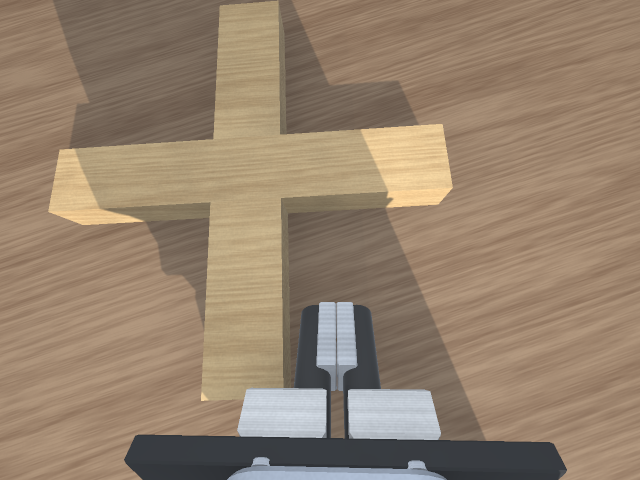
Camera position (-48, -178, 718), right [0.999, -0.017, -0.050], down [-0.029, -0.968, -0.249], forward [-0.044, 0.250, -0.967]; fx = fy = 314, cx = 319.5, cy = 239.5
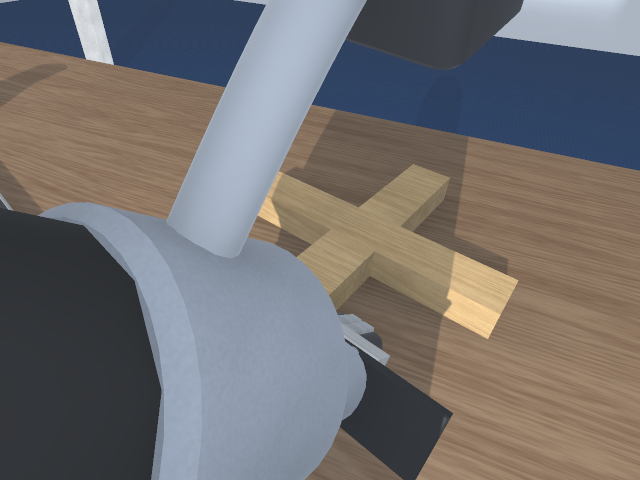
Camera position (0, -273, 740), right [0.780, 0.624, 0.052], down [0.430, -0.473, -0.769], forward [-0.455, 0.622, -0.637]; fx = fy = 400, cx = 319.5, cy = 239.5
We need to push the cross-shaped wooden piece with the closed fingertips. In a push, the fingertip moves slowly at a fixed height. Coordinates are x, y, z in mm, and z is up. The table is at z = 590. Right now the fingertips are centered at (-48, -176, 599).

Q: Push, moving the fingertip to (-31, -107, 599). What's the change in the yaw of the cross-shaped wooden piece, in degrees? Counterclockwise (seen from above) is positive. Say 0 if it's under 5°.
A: 18
